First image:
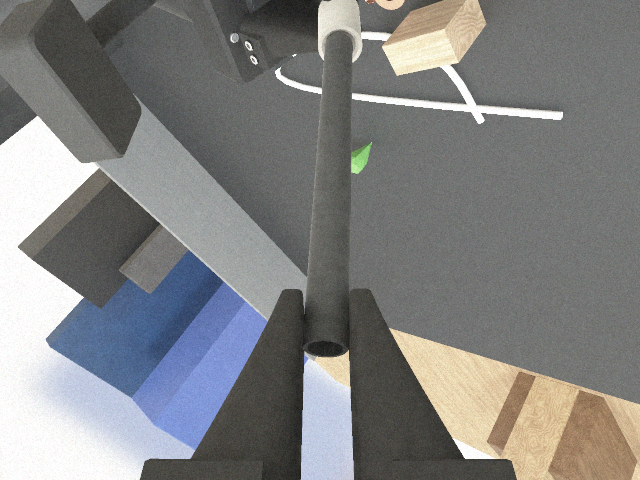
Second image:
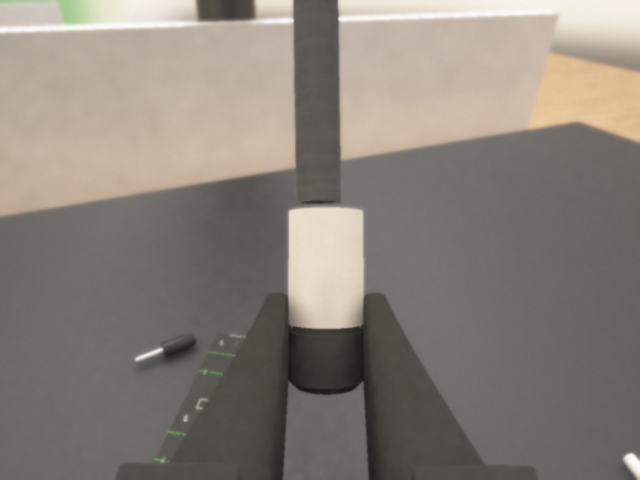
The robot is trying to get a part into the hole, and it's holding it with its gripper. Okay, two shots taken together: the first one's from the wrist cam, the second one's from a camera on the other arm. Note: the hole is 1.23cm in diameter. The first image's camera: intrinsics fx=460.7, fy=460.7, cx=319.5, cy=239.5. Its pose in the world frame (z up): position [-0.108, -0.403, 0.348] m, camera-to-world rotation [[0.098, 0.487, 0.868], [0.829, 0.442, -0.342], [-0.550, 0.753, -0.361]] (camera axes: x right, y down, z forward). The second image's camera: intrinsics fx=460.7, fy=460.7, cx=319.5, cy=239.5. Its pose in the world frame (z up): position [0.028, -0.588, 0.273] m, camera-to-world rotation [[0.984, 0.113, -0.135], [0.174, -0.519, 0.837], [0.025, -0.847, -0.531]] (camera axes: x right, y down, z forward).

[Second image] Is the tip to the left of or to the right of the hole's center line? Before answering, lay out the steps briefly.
Tip at (318, 202), hole at (325, 211)
Gap along the axis ≈ 2.3 mm
Pushed straight in, it lands at (318, 211)
Its miss has a component of 7.3 px to the left
Scale that way ≈ 4.22 px/mm
Offset = 7.3 / 4.22 = 1.7 mm
Final answer: Left
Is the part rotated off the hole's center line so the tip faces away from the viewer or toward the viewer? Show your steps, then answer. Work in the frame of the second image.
Tip at (318, 202)
30 mm back along its center line: (316, 75)
If it were straight, that would be at (318, 77)
The difference has a component of 2.2 px toward the viewer
At about 1.68 px/mm, that's 2.2 / 1.68 = 1.3 mm
Its tail end leans asin(1.3 / 30) = 2° that way, so its tip points away from the viewer
Final answer: Away
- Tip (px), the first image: (338, 46)
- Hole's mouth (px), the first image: (340, 46)
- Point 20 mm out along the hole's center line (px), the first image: (341, 77)
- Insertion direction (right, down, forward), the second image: [0.00, 1.00, -0.05]
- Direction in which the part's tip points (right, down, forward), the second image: [0.01, 1.00, 0.00]
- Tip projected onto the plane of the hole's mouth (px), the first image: (338, 43)
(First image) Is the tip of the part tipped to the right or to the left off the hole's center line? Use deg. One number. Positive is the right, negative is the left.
+3
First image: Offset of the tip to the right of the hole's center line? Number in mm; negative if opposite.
-0.5
